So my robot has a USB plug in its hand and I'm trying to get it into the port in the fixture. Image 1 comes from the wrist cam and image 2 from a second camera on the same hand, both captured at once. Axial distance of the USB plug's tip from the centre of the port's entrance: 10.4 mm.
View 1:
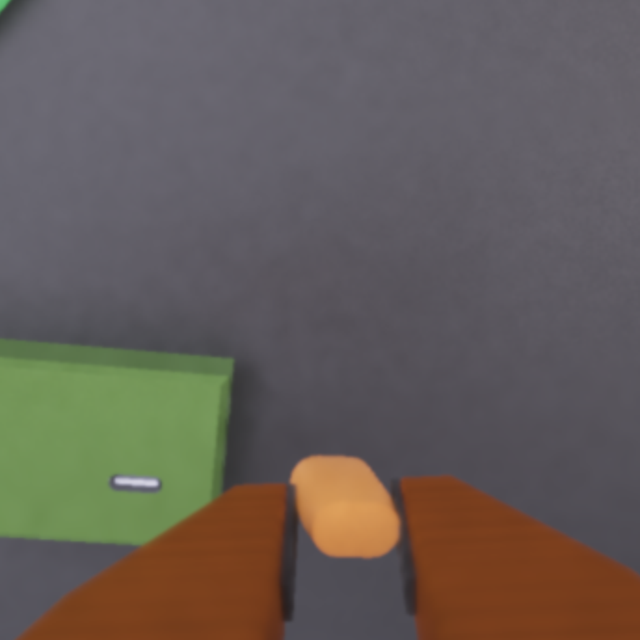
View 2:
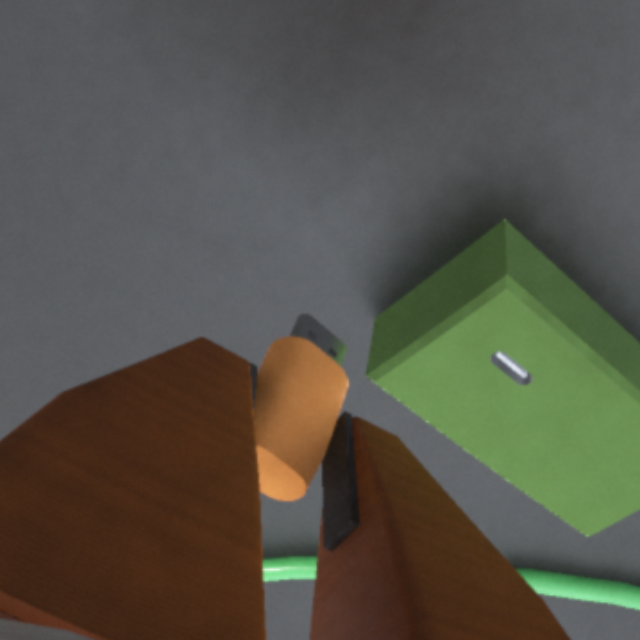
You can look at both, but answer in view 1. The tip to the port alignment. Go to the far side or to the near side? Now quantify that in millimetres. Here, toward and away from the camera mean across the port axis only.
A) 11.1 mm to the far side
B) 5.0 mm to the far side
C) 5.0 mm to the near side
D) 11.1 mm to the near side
A
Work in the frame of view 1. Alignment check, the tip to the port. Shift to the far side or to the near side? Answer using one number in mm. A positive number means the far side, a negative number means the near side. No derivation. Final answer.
11.1
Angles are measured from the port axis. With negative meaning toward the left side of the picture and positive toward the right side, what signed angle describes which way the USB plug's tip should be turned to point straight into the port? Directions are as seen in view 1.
+4°
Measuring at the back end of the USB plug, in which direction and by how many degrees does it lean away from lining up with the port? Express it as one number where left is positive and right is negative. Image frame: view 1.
-4°
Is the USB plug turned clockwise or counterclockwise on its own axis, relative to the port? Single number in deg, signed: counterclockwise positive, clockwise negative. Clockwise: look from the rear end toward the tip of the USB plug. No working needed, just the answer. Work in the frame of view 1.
1
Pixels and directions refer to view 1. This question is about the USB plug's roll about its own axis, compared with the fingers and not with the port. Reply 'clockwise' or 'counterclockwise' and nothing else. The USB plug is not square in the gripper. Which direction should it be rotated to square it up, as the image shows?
counterclockwise
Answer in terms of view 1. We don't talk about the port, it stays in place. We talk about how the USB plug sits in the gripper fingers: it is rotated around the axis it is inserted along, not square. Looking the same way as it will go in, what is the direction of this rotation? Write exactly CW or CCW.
CW
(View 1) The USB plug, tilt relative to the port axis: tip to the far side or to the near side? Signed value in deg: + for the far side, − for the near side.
4
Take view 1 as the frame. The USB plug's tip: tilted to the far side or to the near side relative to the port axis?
far side
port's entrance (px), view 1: (135,483)
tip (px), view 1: (324,467)
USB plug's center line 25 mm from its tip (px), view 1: (354,526)
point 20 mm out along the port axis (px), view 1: (108,536)
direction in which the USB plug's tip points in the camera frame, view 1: [-0.17, -0.07, 0.98]
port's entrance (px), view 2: (511,368)
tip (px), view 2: (322,333)
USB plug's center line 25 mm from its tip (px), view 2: (268,466)
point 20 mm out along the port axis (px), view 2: (514,466)
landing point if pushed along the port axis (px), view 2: (333,287)
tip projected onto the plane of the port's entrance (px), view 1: (320,446)
